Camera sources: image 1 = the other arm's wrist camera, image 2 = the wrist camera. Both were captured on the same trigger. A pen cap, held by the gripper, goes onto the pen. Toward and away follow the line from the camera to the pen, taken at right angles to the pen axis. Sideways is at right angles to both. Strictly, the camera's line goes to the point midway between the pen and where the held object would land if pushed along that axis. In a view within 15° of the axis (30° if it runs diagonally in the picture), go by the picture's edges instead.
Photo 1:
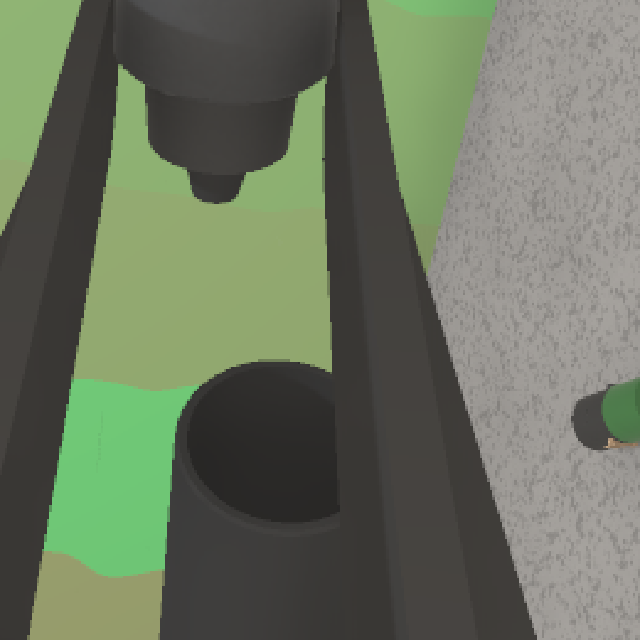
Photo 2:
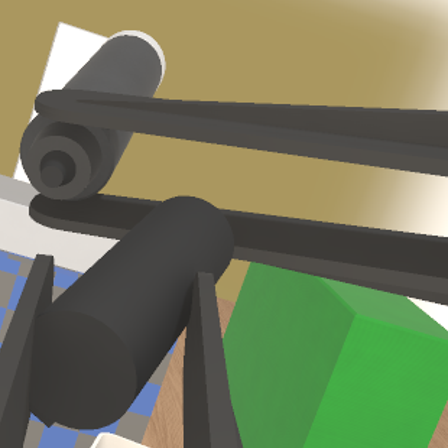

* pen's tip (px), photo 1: (215, 191)
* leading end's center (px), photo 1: (283, 441)
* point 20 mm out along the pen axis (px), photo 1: (204, 364)
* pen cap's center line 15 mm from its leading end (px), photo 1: (268, 554)
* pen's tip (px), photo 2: (51, 176)
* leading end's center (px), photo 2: (188, 240)
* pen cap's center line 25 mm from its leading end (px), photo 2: (147, 288)
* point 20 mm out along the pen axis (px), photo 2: (27, 211)
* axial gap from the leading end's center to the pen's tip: 6.1 mm
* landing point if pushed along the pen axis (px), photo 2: (191, 229)
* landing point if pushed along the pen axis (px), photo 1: (289, 379)

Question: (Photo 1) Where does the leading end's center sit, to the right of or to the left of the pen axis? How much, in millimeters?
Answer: 7.5 mm right

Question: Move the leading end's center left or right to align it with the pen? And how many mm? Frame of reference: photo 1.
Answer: 7.5 mm left

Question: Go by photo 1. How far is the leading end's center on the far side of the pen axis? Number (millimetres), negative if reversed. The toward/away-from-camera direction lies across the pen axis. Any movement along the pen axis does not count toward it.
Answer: -27.6

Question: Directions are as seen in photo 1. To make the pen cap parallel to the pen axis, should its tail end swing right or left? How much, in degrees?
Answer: 1° right

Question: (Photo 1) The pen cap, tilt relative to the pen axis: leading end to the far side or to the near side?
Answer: near side

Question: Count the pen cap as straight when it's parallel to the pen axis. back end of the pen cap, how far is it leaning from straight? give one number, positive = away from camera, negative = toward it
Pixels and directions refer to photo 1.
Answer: +11°

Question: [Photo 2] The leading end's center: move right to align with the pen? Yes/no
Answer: no

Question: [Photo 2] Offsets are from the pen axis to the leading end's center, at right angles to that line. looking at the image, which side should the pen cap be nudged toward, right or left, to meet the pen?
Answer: left
